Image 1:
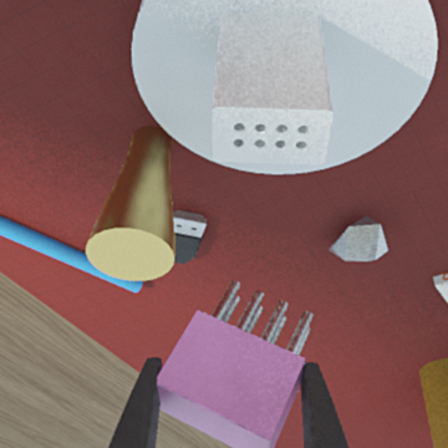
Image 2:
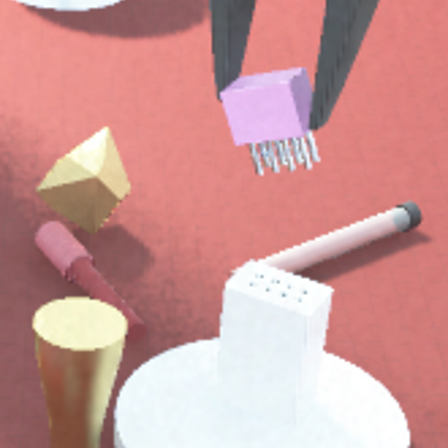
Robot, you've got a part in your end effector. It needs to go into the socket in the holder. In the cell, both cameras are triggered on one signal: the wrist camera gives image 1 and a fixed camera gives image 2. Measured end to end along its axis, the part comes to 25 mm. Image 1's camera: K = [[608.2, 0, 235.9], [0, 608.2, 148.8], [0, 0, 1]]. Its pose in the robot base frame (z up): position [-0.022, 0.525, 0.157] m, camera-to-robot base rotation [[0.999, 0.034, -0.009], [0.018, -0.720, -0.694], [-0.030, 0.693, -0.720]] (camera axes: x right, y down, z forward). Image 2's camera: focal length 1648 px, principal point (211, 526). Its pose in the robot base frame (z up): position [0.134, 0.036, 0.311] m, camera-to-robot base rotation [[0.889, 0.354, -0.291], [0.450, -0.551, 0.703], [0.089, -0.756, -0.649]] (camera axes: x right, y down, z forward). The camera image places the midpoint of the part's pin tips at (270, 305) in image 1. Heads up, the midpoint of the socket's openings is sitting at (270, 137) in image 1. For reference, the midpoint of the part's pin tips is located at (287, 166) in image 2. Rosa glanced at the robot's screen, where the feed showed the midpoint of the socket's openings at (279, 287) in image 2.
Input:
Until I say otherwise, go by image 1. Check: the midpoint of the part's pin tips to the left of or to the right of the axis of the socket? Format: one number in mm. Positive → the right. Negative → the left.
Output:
-0.5
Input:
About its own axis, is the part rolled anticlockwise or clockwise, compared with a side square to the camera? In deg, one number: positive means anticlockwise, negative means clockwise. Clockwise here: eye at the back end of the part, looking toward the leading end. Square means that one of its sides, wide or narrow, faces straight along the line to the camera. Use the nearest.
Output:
11
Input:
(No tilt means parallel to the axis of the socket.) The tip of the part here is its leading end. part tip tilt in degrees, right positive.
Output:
24
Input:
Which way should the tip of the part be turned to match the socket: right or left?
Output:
Left
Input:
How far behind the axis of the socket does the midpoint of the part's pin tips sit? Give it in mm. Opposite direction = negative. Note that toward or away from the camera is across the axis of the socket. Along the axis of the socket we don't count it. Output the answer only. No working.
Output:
5.8
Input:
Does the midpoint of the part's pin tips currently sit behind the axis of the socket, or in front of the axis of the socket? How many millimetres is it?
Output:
Behind, 5.8 mm
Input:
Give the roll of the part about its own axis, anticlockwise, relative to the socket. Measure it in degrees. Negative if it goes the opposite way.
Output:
0
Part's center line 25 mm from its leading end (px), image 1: (211, 422)
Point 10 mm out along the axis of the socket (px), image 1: (271, 166)
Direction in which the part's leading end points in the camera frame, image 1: [0.44, -0.63, 0.64]
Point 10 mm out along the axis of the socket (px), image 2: (283, 258)
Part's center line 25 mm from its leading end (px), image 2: (262, 80)
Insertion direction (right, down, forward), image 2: [-0.09, 0.76, 0.65]
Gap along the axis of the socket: 42.4 mm
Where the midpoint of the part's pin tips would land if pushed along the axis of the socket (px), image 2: (270, 296)
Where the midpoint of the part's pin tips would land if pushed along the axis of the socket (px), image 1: (268, 154)
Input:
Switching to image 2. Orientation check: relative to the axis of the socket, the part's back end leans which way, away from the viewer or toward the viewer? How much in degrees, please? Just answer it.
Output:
Away, 8 deg
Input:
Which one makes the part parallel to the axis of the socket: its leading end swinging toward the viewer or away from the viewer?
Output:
Away
